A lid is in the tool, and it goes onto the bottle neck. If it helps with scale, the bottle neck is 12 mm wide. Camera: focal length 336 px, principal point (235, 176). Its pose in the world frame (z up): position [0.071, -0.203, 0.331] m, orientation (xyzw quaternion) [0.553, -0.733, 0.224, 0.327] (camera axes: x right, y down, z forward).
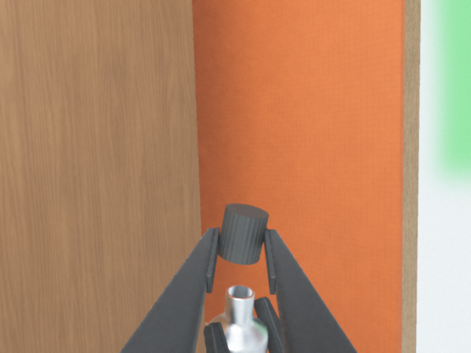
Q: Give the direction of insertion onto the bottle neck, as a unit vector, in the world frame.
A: [-0.97, 0.20, -0.14]

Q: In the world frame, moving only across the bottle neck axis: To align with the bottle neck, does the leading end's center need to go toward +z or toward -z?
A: +z

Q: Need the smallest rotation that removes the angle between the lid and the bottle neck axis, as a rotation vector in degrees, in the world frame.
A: [0, 6, 5]

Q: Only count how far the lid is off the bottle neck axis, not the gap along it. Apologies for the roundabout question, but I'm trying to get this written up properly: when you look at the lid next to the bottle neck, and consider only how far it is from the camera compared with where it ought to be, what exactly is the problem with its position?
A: It's too far from the camera

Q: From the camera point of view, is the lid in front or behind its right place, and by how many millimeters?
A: Behind, 2.2 mm

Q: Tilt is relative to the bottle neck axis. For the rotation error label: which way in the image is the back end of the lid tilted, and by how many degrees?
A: Right, 7°

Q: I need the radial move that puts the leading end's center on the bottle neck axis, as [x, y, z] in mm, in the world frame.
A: [-0.3, 0.5, 2.8]

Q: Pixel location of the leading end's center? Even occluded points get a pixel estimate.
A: (238, 254)

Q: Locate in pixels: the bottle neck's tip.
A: (240, 291)

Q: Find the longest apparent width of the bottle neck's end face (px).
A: 29

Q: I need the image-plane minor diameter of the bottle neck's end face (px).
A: 15

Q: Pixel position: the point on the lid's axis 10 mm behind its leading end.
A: (242, 232)

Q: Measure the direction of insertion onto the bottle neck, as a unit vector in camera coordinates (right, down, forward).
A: [-0.06, 0.98, 0.18]

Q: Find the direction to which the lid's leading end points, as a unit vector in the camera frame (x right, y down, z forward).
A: [-0.19, 0.96, 0.18]

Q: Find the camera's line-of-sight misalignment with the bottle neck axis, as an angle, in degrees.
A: 61

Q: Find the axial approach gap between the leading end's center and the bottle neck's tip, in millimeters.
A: 15.1

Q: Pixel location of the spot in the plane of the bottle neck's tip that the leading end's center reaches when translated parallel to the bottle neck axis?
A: (235, 288)

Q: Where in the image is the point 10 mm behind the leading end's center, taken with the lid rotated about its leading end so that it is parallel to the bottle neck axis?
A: (239, 231)
